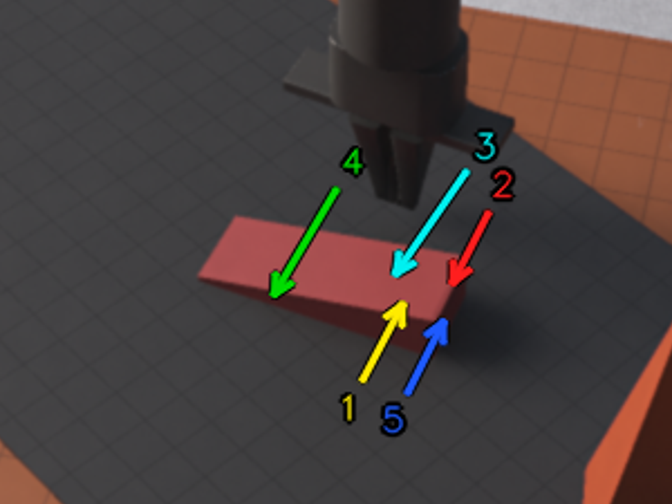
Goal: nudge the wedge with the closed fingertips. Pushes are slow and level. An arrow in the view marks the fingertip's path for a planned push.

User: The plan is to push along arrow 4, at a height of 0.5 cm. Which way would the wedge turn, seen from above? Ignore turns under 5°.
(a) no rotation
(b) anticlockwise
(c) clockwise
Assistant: b
